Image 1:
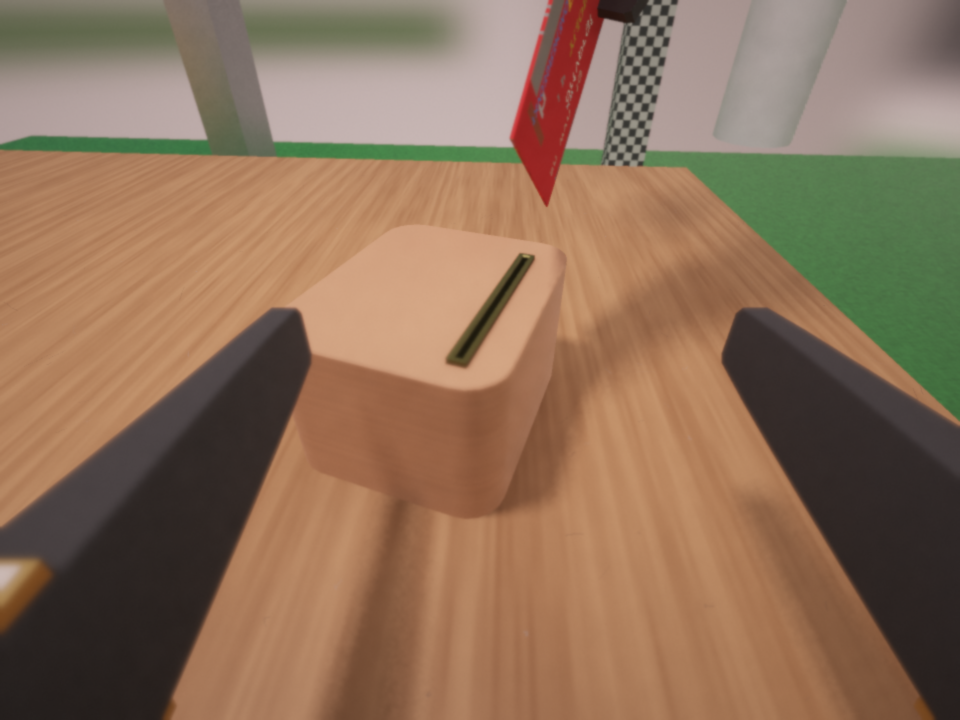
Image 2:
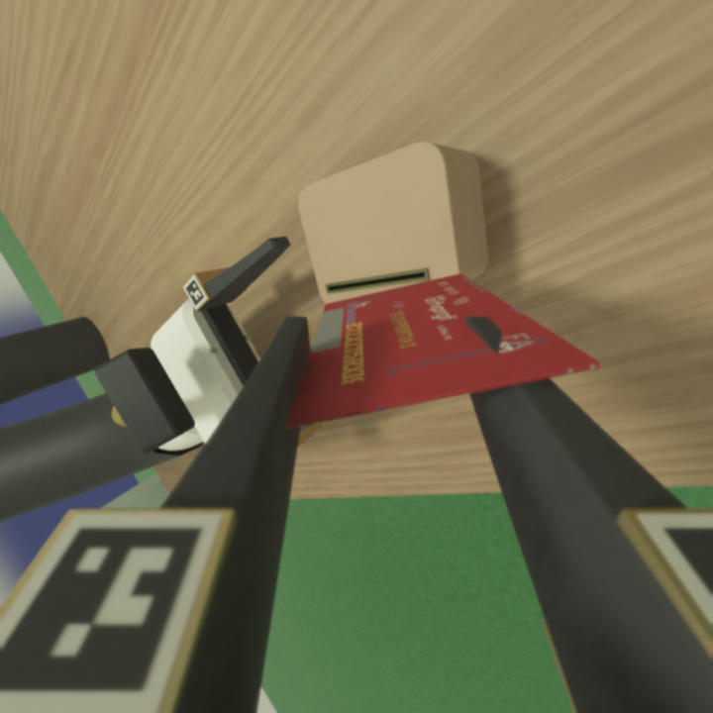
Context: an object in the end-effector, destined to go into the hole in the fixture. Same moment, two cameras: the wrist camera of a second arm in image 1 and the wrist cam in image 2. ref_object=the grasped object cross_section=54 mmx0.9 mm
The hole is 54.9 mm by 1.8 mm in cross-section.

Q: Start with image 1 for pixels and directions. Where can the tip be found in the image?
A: (532, 180)

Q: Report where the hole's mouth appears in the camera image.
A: (497, 298)

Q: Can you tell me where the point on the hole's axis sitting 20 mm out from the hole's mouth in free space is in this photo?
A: (500, 223)

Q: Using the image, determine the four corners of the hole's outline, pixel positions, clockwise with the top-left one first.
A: (522, 256), (528, 257), (463, 356), (455, 354)

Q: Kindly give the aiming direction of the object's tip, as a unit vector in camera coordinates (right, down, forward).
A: [-0.28, 0.95, 0.13]

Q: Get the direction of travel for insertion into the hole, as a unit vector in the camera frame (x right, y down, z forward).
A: [-0.01, 0.79, 0.61]

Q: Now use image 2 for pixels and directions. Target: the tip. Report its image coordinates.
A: (392, 289)

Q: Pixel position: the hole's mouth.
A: (371, 282)

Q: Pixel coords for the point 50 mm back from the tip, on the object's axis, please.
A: (409, 330)

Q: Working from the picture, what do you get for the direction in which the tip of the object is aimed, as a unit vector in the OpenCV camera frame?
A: [0.00, -0.39, 0.92]

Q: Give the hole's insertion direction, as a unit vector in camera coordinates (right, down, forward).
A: [0.55, -0.36, 0.75]

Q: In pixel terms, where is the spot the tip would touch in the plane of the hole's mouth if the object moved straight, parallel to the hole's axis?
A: (417, 278)

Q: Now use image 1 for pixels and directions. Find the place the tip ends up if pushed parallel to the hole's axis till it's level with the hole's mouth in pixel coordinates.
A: (526, 261)

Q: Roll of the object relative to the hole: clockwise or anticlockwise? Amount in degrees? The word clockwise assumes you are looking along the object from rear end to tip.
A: clockwise, 1°

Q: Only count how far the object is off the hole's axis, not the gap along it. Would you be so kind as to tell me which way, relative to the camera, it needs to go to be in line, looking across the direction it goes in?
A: Toward the camera

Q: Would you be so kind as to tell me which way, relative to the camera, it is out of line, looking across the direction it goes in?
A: Away from the camera

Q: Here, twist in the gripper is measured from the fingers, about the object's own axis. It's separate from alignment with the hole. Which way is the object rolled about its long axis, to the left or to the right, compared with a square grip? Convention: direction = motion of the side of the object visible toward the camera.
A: right

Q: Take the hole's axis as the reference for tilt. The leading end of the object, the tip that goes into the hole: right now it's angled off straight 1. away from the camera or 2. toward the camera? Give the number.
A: 2
